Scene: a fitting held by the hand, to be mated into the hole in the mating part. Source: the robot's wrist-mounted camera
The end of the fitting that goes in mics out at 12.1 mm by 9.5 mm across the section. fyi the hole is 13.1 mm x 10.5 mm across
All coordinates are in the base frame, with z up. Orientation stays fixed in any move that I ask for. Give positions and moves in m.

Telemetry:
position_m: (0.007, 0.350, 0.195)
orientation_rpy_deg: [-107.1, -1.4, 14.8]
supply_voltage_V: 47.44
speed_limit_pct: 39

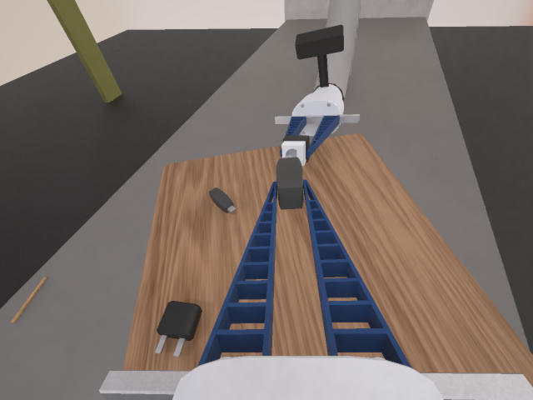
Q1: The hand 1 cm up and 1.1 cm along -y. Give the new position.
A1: (0.007, 0.339, 0.205)
